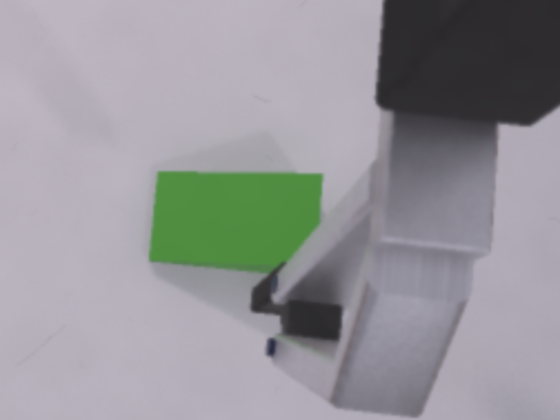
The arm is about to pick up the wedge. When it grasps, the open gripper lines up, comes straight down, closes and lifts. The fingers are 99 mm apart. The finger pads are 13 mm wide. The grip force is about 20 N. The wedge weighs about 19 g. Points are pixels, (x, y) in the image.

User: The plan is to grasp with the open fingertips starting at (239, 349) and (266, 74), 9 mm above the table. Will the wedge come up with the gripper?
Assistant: Yes.
